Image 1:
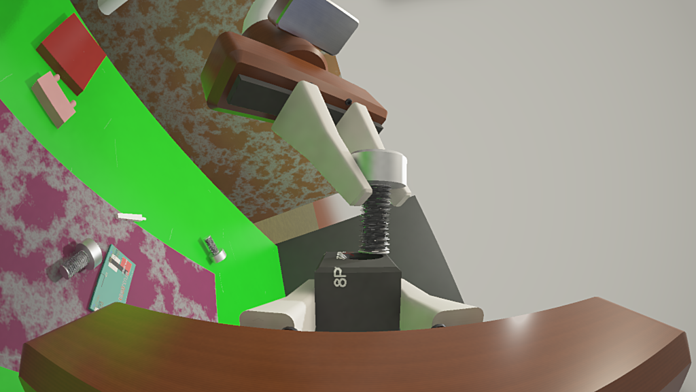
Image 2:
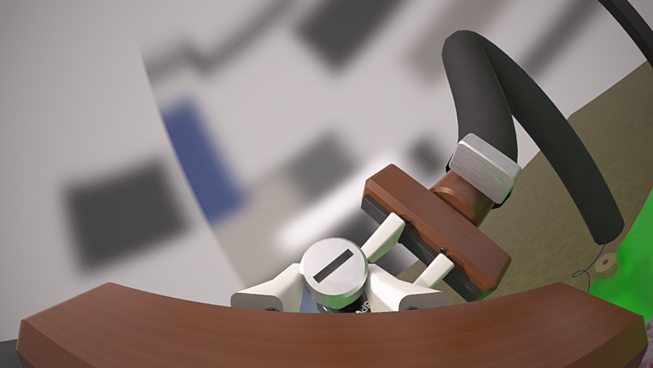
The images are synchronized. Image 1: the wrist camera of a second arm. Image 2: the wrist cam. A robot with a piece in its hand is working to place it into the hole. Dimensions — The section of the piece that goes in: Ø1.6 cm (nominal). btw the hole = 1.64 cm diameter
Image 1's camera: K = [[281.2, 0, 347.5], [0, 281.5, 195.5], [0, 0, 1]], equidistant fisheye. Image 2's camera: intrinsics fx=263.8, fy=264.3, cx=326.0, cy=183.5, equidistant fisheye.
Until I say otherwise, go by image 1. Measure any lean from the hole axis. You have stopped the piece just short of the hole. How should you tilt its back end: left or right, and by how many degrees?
Left, 2°
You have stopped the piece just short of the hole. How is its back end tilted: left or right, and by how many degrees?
Right, 2°
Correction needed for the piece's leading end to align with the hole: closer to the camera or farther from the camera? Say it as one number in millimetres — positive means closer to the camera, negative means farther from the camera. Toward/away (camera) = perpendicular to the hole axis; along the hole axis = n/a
+5.3
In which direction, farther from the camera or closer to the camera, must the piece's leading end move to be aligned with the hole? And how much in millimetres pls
Closer, 5.3 mm
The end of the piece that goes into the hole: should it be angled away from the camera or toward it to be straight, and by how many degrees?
Away from the camera, 4°
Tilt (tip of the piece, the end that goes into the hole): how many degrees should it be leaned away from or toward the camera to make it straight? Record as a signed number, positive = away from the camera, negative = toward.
4°
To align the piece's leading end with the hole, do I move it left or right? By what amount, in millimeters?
Left, 5.5 mm
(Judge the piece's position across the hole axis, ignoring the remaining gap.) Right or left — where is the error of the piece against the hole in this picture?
Right
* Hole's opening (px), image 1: (362, 256)
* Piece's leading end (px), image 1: (373, 252)
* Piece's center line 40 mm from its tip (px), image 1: (376, 173)
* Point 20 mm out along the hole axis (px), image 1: (362, 214)
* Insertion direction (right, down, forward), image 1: [0.00, 1.00, -0.04]
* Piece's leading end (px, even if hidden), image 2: (337, 297)
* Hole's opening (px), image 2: (350, 299)
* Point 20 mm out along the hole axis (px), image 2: (353, 288)
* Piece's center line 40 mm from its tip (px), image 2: (334, 273)
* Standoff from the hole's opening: 0.7 mm
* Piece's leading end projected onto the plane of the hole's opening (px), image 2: (337, 297)
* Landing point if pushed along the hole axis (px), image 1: (373, 254)
